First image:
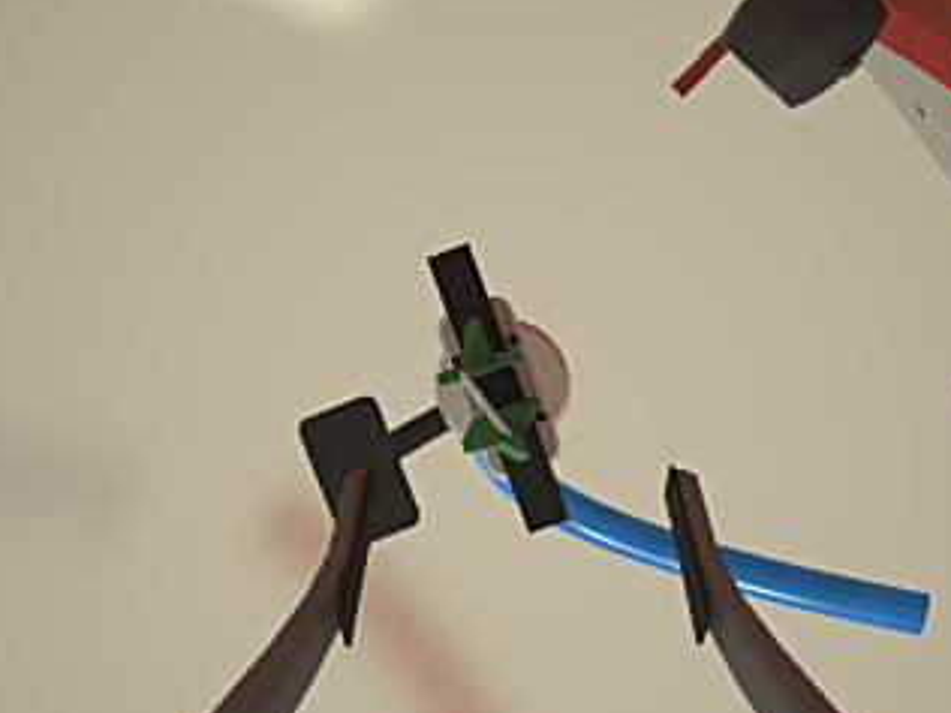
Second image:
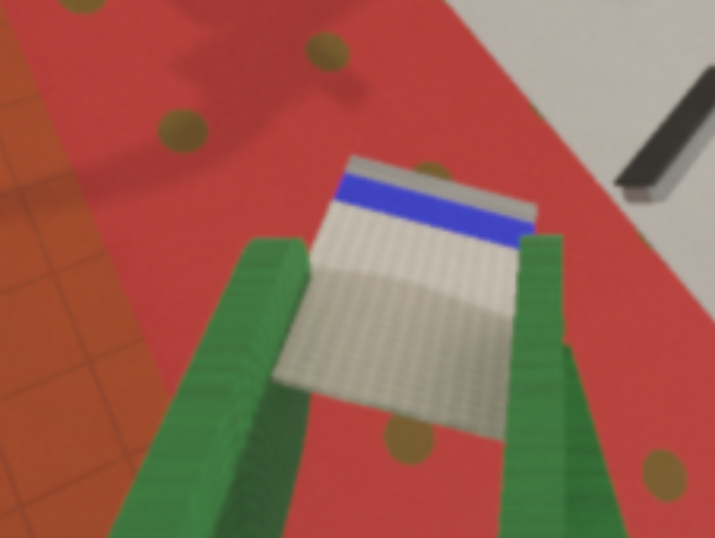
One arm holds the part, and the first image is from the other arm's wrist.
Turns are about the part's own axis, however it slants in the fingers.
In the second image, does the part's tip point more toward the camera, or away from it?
away
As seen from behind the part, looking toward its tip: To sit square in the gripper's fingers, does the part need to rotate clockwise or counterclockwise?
counterclockwise
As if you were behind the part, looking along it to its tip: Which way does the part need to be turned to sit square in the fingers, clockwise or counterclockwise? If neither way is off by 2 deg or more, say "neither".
counterclockwise
